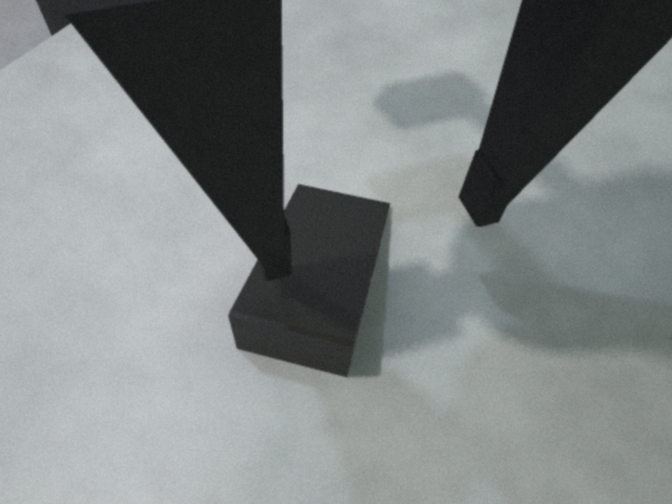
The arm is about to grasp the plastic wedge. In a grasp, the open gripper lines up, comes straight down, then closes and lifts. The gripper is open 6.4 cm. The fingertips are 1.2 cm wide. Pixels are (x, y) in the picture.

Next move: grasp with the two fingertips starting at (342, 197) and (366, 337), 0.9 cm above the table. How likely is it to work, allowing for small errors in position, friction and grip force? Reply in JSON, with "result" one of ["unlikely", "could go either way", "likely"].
{"result": "unlikely"}
